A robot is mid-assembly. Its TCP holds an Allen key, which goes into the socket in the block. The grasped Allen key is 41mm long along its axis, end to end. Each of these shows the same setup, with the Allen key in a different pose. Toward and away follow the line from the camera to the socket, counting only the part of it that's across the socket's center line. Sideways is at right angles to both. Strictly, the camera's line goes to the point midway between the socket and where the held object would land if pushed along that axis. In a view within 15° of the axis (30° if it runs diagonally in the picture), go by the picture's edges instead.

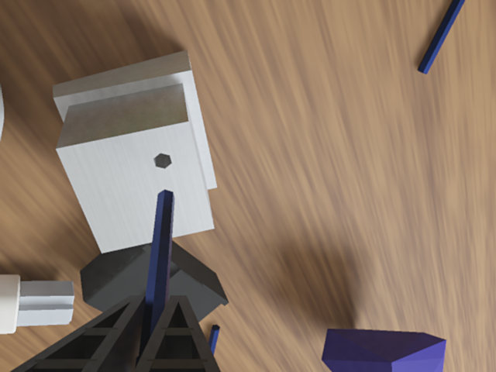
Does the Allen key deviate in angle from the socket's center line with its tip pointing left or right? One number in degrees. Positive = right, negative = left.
5
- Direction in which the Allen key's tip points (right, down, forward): [-0.08, -0.58, 0.81]

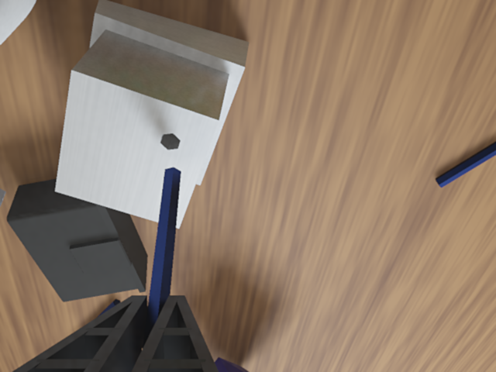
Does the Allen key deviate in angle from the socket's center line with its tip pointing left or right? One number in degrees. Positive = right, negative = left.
-8
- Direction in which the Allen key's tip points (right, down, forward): [-0.03, -0.74, 0.67]

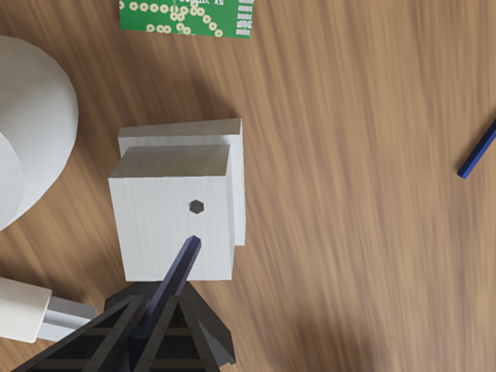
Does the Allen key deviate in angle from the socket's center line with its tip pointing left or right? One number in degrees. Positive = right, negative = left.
6
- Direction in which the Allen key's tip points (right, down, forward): [0.06, -0.23, 0.97]

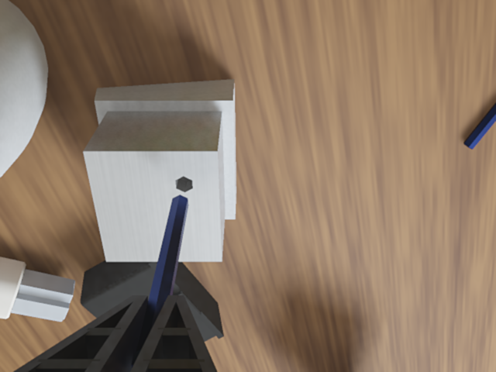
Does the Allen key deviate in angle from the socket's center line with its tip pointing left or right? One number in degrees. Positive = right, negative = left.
0
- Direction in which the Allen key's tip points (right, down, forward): [0.00, -0.54, 0.84]

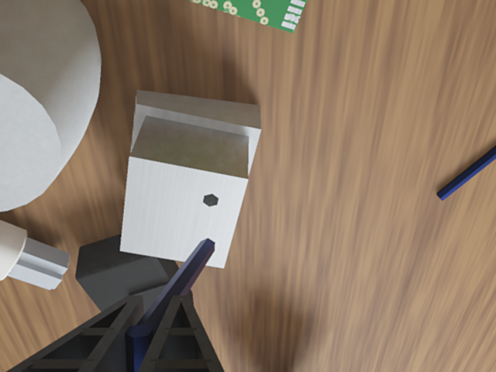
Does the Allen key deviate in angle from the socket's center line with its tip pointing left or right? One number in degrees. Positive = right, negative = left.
11
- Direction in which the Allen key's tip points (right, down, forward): [0.15, -0.21, 0.97]

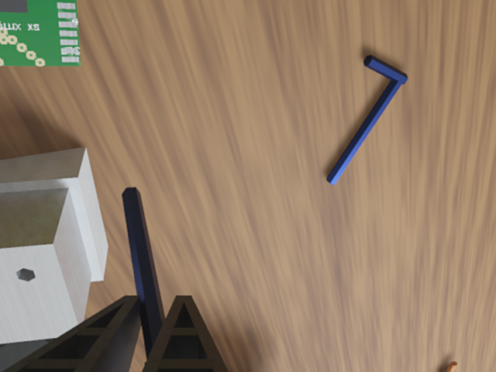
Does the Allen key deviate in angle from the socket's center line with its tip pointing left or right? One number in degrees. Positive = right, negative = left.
-10
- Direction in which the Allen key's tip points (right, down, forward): [-0.29, -0.60, 0.74]

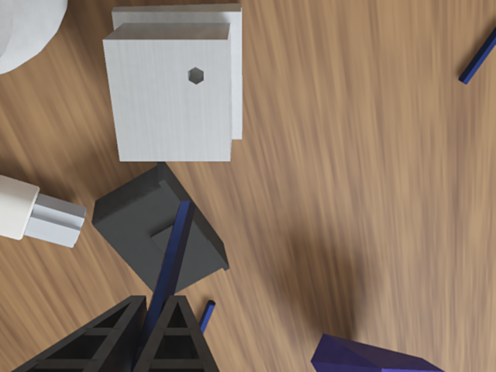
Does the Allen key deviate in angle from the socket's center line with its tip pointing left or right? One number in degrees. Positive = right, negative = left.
2
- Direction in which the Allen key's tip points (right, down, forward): [0.04, -0.50, 0.87]

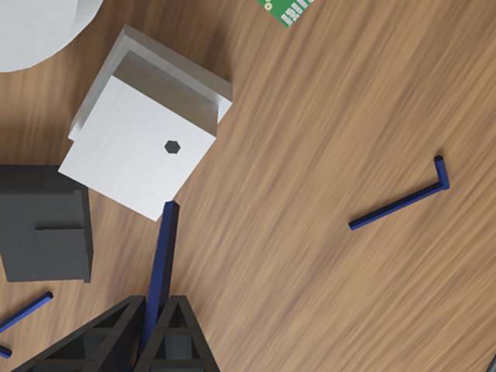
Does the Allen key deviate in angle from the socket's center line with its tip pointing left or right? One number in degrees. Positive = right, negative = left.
-2
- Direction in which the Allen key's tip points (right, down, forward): [-0.06, -0.50, 0.86]
